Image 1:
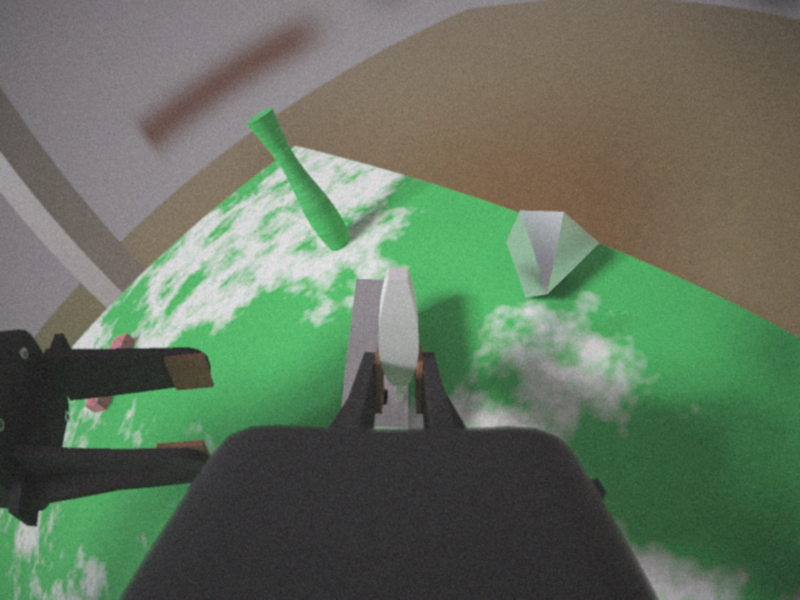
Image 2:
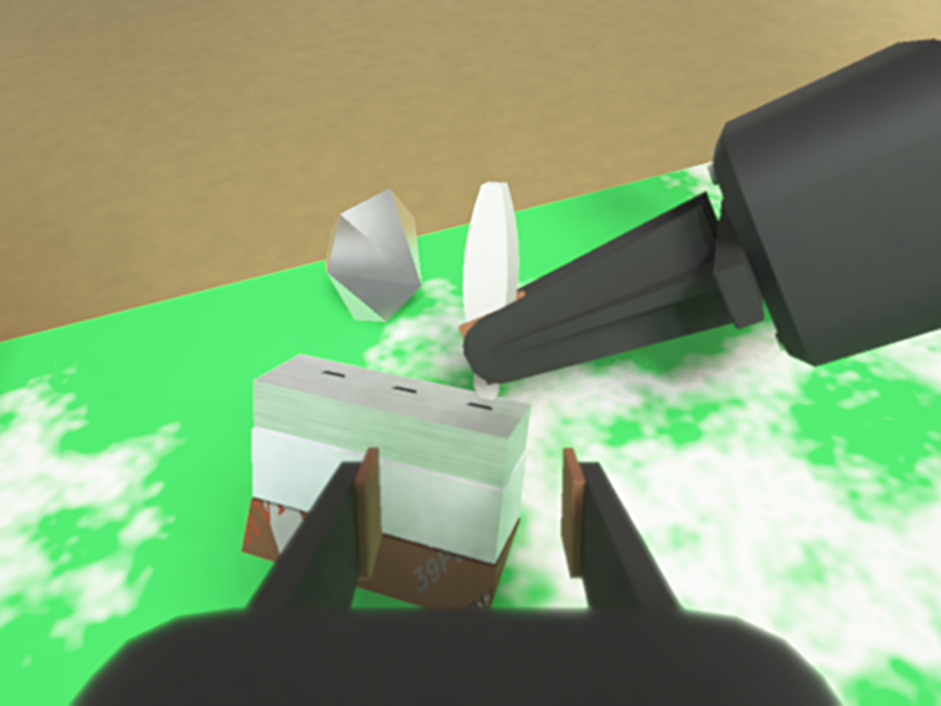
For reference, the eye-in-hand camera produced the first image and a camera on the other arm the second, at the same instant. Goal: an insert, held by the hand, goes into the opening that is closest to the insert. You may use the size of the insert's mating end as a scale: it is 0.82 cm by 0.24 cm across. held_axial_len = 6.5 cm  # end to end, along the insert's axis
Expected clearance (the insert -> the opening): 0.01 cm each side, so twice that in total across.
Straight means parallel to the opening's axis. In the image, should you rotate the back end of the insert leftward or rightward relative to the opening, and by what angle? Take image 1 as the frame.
Rightward, 4°
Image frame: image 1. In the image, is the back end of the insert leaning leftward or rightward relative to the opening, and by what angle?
Leftward, 4°
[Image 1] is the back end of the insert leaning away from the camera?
yes
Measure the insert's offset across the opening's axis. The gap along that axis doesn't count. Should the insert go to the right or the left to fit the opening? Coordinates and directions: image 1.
It should go to the left.
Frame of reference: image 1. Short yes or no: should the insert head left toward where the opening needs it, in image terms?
Yes
